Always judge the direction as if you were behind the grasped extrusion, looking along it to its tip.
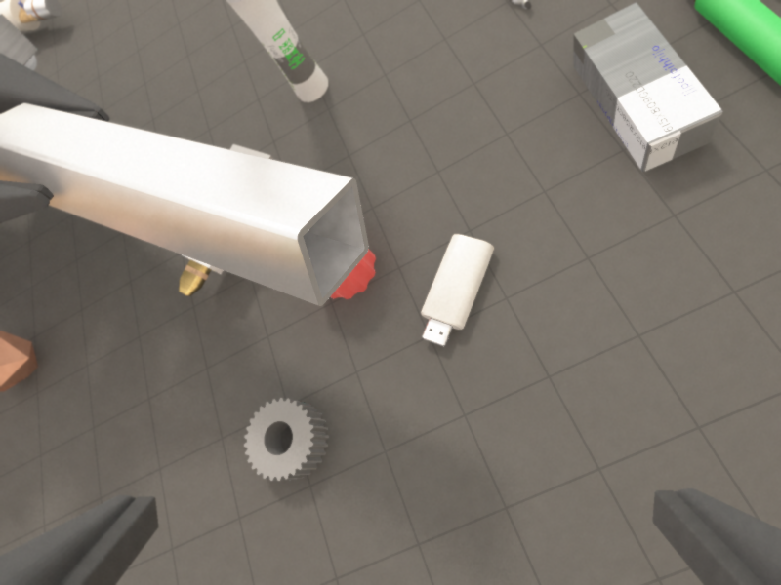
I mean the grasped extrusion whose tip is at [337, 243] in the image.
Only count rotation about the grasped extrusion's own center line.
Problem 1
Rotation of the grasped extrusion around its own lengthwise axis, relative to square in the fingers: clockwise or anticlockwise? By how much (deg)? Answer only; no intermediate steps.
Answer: Anticlockwise, 17°
